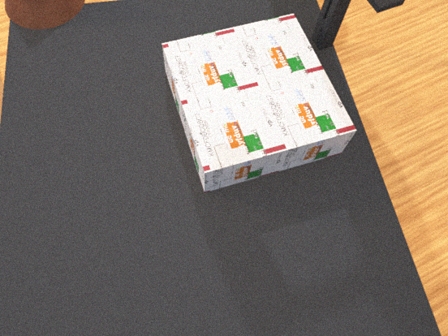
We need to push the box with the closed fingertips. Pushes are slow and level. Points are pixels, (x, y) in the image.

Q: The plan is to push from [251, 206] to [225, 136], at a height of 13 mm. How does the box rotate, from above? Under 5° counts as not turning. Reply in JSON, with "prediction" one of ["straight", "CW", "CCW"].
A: {"prediction": "CW"}
